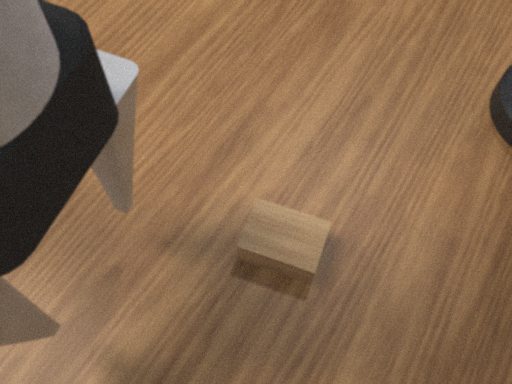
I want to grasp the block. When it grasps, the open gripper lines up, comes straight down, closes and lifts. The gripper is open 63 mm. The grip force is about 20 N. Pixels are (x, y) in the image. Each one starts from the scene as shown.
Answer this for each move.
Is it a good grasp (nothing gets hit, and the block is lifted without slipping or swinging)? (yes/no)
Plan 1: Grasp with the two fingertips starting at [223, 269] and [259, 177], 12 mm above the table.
no
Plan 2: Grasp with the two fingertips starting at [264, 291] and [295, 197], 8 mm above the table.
yes
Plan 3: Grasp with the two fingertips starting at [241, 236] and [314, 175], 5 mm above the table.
no
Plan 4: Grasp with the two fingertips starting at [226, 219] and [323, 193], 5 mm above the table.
no
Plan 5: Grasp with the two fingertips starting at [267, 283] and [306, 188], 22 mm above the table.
no
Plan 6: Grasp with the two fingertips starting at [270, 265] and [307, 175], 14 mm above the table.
yes
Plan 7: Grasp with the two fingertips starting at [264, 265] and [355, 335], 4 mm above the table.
no
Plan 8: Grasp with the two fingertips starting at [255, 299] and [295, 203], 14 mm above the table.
yes
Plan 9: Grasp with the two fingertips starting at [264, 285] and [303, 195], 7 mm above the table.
yes
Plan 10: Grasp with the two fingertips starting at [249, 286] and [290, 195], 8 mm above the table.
yes
